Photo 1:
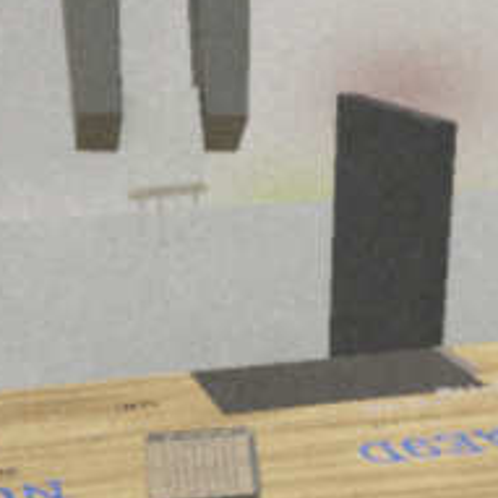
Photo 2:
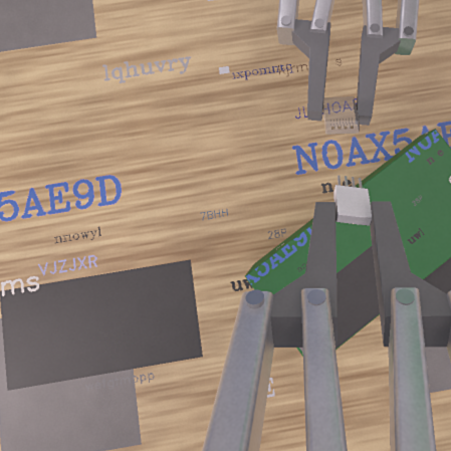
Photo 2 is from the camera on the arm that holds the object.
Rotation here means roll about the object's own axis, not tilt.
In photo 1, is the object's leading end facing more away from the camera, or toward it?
toward
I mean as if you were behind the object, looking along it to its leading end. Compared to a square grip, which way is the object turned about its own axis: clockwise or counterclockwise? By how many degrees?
clockwise, 11°
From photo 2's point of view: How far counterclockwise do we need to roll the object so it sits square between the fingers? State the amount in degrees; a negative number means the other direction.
+11
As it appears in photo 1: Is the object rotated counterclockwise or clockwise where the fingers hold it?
counterclockwise
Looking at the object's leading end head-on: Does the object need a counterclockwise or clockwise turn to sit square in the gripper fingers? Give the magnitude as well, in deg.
clockwise, 11°
